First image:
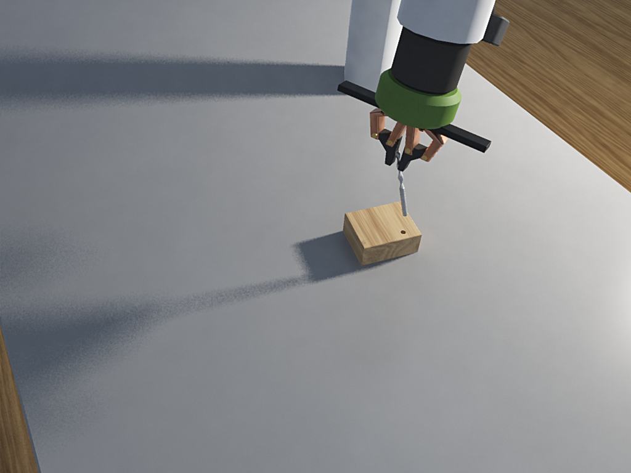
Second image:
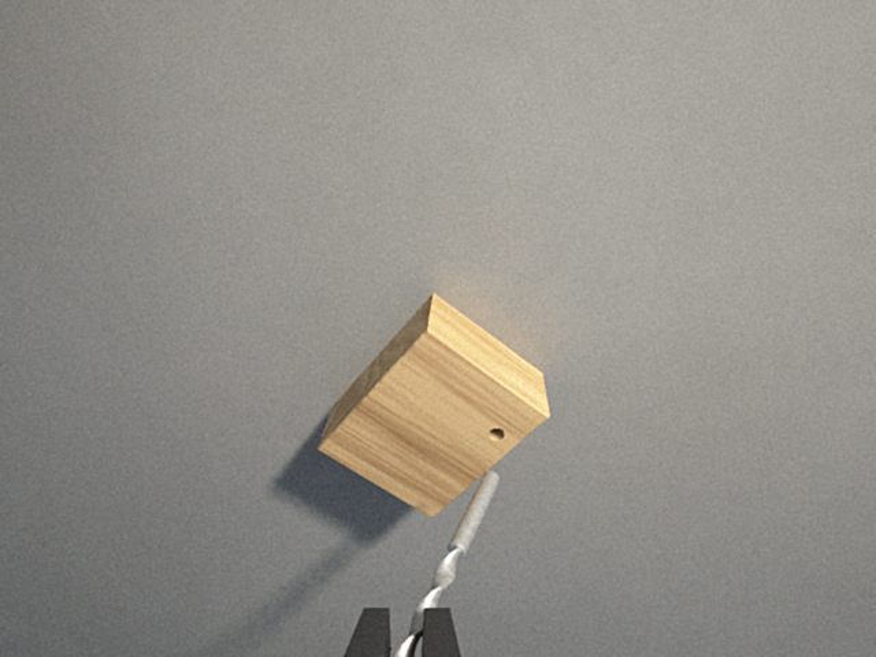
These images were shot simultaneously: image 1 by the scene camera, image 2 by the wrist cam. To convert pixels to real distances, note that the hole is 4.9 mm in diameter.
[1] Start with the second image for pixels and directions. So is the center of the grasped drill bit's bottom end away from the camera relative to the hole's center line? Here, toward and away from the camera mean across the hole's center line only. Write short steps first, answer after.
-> The second image: leading end at [492, 476], hole at [496, 434]
The first image: leading end at [405, 215], hole at [403, 232]
Let g be the gap along the axis, d the offset away from the second image's camera, and s the offset to the right in the second image
s ≈ -1.8 mm
In the second image it looks 11.7 mm out along the axis: 0.64 g + 0.77 d + 0.01 s = 11.7
In the first image it looks 15.4 mm out along the axis: 0.7 g - 0.69 d - 0.16 s = 15.4
Solving: g = 20.1 mm, d = -1.5 mm
=> no
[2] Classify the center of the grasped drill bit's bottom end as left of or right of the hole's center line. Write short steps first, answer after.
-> Leading end at [492, 476], hole at [496, 434]
Gap along the axis ≈ 20.0 mm
Pushed straight in, it lands at [490, 430]
Its miss has a component of 6.0 px left
Scale that way ≈ 3.22 px/mm
Offset = 6.0 / 3.22 = 1.9 mm
=> left
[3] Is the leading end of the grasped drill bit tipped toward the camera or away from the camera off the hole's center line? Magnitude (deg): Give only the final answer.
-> 6° away
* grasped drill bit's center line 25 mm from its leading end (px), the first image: [402, 191]
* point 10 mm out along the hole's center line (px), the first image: [404, 224]
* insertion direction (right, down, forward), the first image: [-0.05, 0.68, 0.73]
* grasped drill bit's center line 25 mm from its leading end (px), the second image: [462, 539]
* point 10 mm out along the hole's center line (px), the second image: [497, 456]
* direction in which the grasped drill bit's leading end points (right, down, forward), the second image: [0.36, -0.38, 0.86]
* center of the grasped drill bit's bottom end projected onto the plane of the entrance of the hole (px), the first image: [401, 230]
